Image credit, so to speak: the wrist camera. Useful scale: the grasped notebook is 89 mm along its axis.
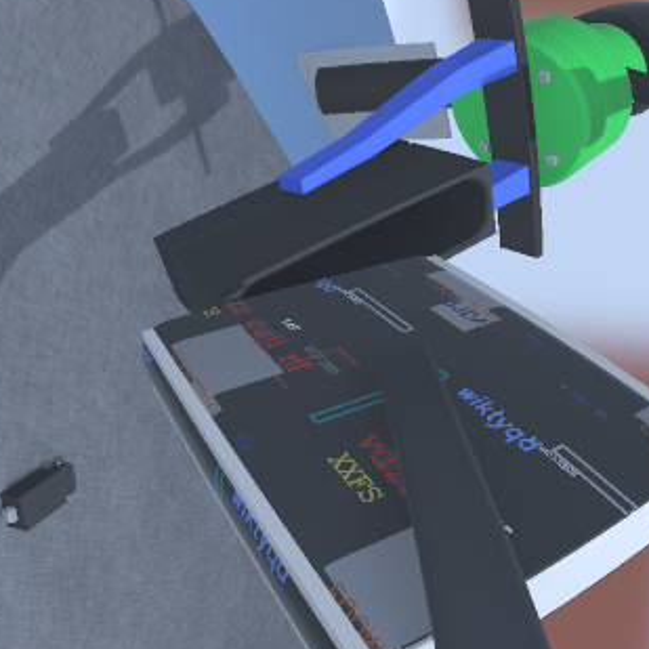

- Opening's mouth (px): (378, 256)
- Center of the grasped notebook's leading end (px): (302, 316)
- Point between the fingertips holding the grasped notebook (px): (406, 396)
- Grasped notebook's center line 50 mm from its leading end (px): (429, 430)
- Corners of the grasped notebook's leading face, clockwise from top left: (137, 328), (435, 251), (431, 309), (150, 393)
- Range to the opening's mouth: 16.2 cm
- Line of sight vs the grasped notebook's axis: 38.3 deg
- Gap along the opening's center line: 2 mm
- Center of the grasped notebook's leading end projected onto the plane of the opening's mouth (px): (298, 312)
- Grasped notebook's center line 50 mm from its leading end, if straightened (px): (440, 418)
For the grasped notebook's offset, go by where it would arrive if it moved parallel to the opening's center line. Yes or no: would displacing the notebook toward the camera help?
No
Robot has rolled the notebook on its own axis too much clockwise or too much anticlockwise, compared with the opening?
clockwise
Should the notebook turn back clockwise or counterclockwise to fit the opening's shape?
counterclockwise
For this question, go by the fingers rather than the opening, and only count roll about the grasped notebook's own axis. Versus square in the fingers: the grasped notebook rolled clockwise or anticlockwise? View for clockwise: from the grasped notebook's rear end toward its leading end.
Clockwise
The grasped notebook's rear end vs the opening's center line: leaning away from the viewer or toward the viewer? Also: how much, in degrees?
Toward, 1.0 deg
